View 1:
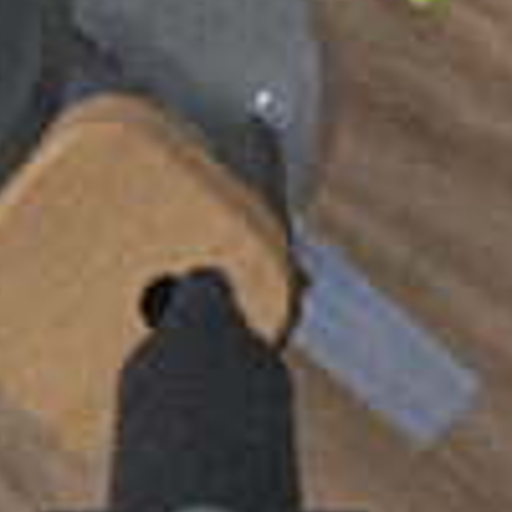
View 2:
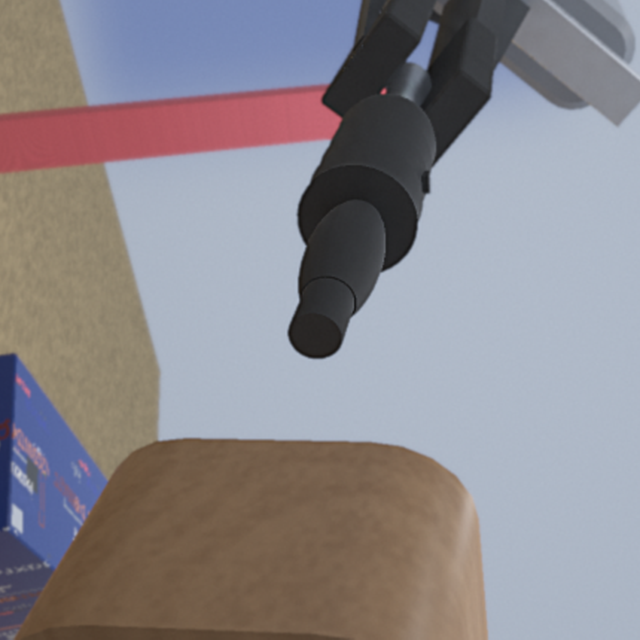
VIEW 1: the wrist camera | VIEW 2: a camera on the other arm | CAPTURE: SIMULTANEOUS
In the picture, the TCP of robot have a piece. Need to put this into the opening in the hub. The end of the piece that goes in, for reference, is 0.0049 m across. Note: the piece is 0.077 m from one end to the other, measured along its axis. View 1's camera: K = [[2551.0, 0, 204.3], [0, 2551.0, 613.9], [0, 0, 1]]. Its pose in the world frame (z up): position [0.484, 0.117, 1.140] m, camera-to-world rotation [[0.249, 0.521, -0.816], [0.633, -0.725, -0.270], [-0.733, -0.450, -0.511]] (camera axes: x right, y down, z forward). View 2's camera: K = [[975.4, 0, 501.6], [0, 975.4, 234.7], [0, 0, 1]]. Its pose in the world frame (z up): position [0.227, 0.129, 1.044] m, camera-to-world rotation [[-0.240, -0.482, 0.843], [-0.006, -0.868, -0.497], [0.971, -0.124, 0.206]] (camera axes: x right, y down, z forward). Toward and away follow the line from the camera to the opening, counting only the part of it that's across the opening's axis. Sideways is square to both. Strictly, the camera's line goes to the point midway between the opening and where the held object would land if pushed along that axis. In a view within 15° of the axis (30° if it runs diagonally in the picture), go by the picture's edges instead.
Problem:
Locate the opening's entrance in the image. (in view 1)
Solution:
(169, 304)

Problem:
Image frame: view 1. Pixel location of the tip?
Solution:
(204, 292)

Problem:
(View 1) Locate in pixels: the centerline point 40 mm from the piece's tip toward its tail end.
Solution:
(204, 486)

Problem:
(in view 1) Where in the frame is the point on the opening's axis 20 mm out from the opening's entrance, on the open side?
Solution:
(167, 362)

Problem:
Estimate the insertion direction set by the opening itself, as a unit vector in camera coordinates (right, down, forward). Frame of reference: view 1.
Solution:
[0.00, -0.35, 0.94]

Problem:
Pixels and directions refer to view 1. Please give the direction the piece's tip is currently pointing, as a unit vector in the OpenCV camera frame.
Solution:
[0.00, -0.45, 0.89]

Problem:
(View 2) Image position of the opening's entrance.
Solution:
(253, 538)

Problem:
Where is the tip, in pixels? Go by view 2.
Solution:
(315, 336)

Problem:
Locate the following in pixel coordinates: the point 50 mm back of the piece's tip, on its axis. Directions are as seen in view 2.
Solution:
(387, 141)

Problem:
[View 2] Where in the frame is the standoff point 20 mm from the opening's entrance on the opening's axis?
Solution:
(318, 372)

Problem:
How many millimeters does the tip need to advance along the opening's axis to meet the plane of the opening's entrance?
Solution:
17 mm

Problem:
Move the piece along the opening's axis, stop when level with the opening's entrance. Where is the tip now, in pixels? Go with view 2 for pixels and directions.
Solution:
(255, 479)

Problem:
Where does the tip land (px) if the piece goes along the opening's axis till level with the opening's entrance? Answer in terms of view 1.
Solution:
(204, 247)

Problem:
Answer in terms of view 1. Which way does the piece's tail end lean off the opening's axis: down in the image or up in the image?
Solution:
Down

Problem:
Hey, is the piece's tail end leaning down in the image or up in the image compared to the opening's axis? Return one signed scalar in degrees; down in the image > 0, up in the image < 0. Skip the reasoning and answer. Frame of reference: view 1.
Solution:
6

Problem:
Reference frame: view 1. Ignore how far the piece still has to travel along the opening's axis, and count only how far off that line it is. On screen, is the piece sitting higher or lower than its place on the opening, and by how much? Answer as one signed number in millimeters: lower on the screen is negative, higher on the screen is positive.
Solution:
+5 mm

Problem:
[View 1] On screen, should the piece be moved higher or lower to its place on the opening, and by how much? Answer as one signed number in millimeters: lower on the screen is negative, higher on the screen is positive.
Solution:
-5 mm

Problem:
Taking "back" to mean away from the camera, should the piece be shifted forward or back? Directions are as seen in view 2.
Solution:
back
